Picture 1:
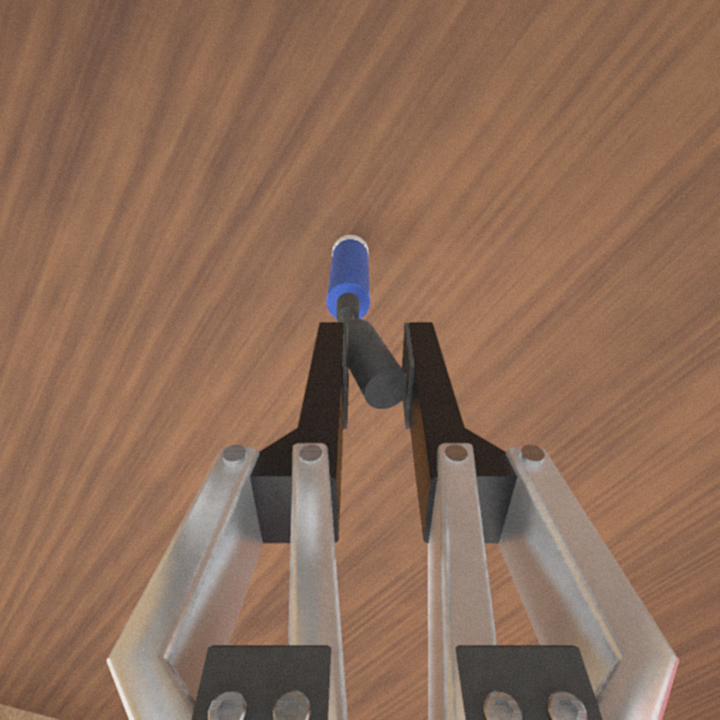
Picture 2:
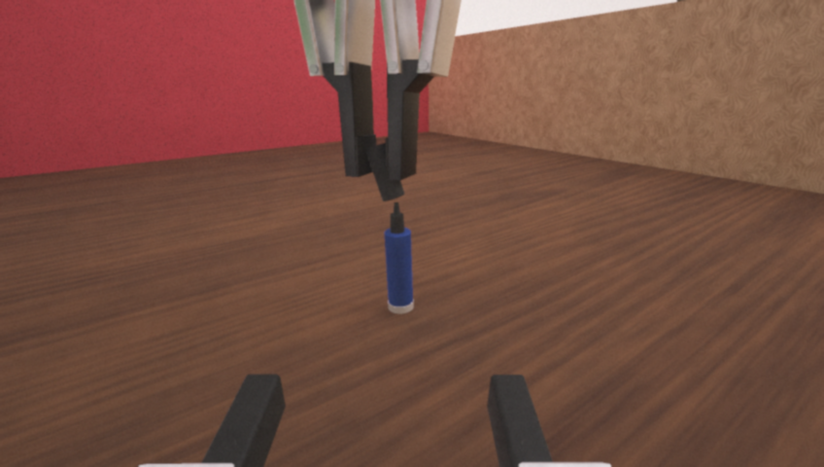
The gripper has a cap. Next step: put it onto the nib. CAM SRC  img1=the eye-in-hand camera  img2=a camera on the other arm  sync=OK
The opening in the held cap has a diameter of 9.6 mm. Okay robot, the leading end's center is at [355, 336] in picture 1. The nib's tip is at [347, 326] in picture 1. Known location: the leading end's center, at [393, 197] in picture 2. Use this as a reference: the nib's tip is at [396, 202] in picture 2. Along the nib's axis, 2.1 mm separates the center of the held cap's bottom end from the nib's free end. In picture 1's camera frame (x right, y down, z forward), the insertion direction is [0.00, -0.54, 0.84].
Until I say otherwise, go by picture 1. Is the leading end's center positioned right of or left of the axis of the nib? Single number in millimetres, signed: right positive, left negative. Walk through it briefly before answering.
Leading end at [355, 336], nib at [347, 326]
Gap along the axis ≈ 2.1 mm
Pushed straight on, it lands at [355, 333]
Its miss has a component of 8.3 px right
Scale that way ≈ 3.09 px/mm
Offset = 8.3 / 3.09 = 2.7 mm
=> 2.7

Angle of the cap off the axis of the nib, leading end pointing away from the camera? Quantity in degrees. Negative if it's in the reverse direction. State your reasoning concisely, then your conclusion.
Leading end at [355, 336]
20 mm back along its center line: [375, 370]
If it were straight, that would be at [354, 371]
The difference has a component of 0.1 px farther from the camera
At about 2.88 px/mm, that's 0.1 / 2.88 = 0.0 mm
Its back end leans asin(0.0 / 20) = 0° that way
=> 0

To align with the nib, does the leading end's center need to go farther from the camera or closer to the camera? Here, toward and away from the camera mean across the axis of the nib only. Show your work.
Picture 1: leading end at [355, 336], nib at [347, 326]
Picture 2: leading end at [393, 197], nib at [396, 202]
Let g be the gap along the axis, d the offset away from picture 1's camera, and s the offset to the right in picture 1
s ≈ 2.7 mm
In picture 1 it looks 3.2 mm out along the axis: 0.48 g + 0.88 d - 0.02 s = 3.2
In picture 2 it looks 3.0 mm out along the axis: 0.96 g + 0.26 d + 0.13 s = 3.0
Solving: g = 2.1 mm, d = 2.6 mm
=> closer

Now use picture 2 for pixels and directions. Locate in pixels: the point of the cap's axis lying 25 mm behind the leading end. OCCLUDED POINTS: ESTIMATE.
[379, 154]

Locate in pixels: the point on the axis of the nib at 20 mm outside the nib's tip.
[394, 167]

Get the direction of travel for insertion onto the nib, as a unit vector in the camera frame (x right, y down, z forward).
[0.02, 0.93, 0.37]

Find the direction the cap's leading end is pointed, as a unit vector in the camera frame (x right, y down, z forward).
[0.30, 0.92, 0.24]

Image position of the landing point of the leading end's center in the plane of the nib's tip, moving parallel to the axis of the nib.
[393, 201]

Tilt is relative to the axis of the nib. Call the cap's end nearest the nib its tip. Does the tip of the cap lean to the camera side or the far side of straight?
It leans to the camera side, by 8°.
